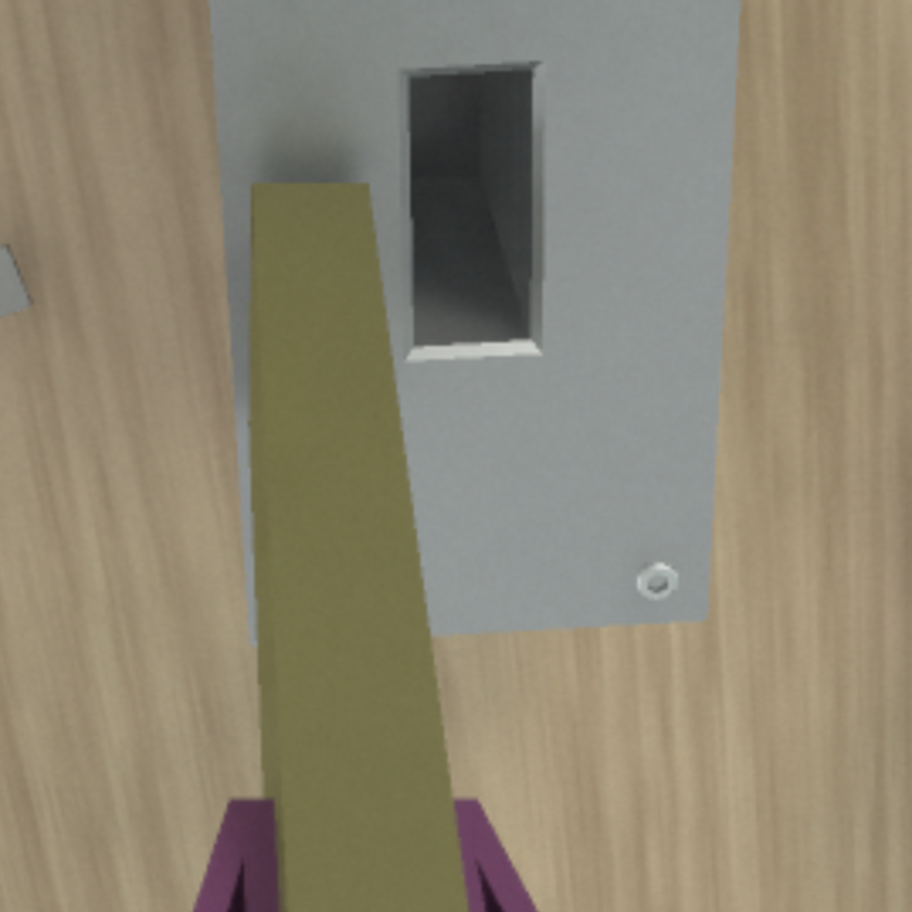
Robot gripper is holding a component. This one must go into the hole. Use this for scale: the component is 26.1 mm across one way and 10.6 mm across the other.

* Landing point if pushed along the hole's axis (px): (304,293)
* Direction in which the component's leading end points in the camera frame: [-0.01, -0.61, 0.80]

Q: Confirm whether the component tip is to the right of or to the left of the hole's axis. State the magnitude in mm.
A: Left, 16.8 mm
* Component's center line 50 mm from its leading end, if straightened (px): (330,555)
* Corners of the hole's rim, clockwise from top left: (409,80), (534,72), (532,344), (414,351)

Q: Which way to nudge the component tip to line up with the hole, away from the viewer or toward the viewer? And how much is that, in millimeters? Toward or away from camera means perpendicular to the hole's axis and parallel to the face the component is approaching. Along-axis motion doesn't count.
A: Toward, 4.3 mm

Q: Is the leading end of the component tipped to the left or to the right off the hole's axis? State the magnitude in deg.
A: Right, 1 deg

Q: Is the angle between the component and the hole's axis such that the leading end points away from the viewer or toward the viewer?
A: Toward

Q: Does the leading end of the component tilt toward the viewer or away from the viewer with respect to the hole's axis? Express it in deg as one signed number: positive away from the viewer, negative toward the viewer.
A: -8
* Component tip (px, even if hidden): (305,300)
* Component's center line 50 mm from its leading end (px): (332,628)
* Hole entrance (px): (472,216)

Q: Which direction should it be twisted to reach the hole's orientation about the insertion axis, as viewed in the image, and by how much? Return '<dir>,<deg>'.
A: counterclockwise,4

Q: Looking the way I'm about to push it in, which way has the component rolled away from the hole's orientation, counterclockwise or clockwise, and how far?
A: Clockwise, 4°.
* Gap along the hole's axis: 1.8 mm
